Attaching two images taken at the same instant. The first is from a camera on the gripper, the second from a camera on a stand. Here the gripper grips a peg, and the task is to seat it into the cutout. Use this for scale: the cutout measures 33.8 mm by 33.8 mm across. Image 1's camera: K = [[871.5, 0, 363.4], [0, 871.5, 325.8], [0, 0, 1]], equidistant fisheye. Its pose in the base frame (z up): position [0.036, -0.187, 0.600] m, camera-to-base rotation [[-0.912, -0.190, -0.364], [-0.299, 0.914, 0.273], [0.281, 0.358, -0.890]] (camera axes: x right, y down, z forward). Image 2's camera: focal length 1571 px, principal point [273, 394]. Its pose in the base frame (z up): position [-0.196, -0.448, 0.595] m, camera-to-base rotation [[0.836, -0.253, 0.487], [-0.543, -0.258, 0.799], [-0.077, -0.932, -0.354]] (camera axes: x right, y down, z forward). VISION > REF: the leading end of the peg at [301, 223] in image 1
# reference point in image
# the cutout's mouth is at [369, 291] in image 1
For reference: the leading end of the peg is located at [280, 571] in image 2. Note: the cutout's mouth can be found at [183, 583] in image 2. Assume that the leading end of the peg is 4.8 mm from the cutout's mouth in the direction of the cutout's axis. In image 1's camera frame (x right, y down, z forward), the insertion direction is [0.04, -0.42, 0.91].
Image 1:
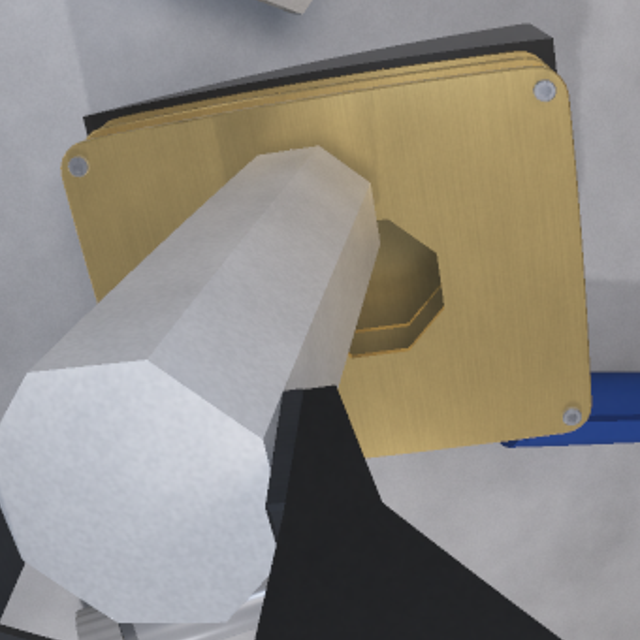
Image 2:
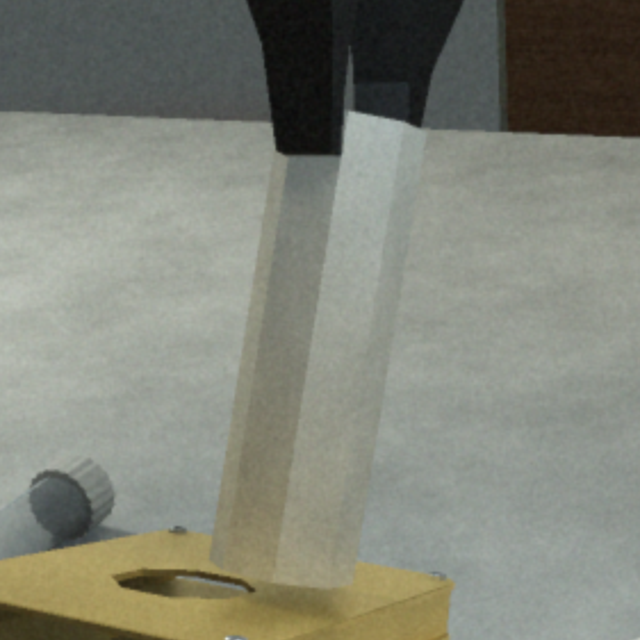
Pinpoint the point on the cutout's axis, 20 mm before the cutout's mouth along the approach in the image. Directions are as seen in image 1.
[366, 327]
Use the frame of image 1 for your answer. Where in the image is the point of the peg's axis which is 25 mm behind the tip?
[280, 257]
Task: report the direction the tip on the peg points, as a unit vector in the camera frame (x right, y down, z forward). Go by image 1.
[0.10, -0.38, 0.92]
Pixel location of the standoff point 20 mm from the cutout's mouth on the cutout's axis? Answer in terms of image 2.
[190, 503]
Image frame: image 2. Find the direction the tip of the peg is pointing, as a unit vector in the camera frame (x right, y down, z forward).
[-0.16, 0.99, 0.05]
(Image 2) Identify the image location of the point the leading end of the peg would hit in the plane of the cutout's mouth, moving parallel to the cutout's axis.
[278, 590]
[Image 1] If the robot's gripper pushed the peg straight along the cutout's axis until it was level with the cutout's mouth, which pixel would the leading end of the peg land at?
[303, 216]
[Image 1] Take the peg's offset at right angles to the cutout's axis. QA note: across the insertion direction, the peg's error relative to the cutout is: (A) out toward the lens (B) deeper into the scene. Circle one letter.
A
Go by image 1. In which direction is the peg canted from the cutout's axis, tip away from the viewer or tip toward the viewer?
away
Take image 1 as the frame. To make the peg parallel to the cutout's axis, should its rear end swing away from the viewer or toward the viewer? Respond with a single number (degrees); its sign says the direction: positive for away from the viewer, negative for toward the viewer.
+1.9
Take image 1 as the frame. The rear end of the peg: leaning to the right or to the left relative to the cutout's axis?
left
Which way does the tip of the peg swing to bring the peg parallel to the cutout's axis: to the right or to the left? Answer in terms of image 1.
left
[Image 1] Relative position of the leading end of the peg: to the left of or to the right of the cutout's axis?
left
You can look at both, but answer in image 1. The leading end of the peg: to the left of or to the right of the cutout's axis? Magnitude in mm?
18.1 mm left
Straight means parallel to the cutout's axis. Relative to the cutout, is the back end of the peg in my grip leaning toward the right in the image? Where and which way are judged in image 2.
Yes
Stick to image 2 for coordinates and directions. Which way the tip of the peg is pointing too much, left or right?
It points too much to the left.
